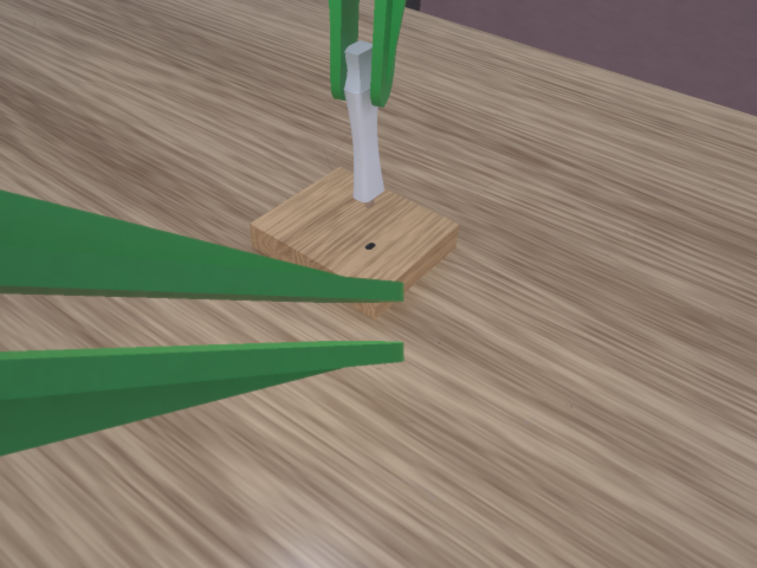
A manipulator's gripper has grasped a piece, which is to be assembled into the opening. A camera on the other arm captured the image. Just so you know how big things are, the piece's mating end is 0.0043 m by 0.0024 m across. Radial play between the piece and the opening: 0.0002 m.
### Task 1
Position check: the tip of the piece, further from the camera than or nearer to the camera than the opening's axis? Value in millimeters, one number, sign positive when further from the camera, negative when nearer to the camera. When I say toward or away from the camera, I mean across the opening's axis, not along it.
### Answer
5.6
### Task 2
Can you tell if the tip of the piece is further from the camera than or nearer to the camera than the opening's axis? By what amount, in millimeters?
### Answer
5.6 mm further
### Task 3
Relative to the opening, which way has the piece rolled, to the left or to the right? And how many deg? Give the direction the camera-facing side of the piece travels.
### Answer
Unclear from this view: somewhere between 16 deg left and 24 deg right. I'd look again from closer, or from another side.
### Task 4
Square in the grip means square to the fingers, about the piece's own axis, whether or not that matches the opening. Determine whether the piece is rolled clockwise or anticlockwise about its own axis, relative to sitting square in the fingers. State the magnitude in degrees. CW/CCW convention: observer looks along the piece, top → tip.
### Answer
Can't tell exactly from this view: probably between 47 deg clockwise and 7 deg clockwise. I'd look again from closer, or from another side.
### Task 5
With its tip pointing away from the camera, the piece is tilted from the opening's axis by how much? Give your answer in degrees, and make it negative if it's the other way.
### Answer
0
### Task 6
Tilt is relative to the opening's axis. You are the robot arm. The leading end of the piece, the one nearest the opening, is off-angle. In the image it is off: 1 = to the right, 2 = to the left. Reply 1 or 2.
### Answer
1
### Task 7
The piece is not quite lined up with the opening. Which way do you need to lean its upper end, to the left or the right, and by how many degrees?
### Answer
To the right, 6°
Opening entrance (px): (370,246)
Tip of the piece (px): (369,205)
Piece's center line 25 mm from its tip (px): (365,149)
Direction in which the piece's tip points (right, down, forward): [0.05, 0.73, 0.68]
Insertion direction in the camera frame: [-0.06, 0.73, 0.68]
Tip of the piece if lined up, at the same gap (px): (372,213)
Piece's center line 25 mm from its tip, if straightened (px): (372,149)
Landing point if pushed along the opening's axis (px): (367,237)
